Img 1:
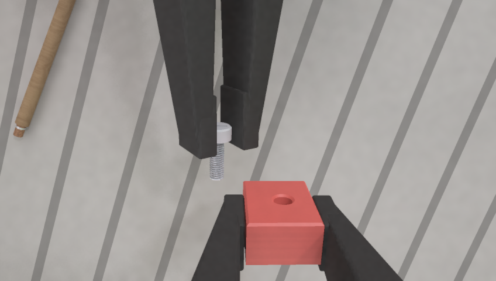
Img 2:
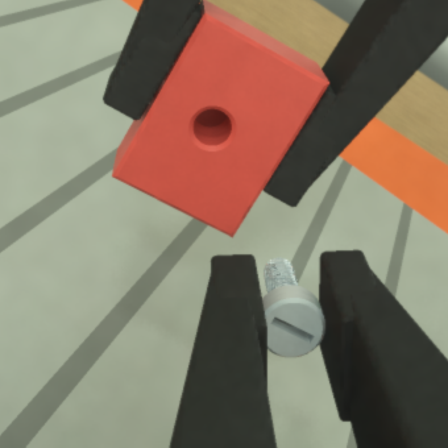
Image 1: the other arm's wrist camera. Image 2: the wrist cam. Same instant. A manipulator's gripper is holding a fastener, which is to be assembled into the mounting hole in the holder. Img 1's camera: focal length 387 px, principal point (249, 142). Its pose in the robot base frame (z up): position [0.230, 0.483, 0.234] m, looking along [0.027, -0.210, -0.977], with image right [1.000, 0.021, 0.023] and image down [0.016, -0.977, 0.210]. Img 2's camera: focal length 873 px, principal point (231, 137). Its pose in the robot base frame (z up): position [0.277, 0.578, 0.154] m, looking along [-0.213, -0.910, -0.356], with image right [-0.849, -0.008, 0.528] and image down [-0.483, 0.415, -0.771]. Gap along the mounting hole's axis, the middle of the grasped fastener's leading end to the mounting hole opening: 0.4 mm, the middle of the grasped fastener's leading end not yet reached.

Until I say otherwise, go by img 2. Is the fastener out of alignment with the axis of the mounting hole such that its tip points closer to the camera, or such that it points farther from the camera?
farther

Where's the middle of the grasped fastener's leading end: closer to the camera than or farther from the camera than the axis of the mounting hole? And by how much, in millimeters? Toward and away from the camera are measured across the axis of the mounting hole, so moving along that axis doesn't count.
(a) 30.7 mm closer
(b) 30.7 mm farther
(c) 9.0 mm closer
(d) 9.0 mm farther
b

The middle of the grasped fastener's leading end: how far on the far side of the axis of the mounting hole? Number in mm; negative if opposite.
30.7
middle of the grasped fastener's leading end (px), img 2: (278, 271)
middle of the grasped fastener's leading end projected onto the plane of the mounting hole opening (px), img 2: (278, 270)
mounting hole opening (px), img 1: (283, 199)
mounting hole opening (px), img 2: (212, 128)

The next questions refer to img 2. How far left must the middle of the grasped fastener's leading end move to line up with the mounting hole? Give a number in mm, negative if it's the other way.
7.4

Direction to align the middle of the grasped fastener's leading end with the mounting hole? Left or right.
left
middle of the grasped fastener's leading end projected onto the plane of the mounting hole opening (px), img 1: (216, 178)
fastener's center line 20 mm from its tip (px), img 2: (290, 322)
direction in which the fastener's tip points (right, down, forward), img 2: [-0.06, -0.29, 0.95]
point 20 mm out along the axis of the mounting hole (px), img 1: (285, 149)
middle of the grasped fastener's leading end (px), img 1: (216, 177)
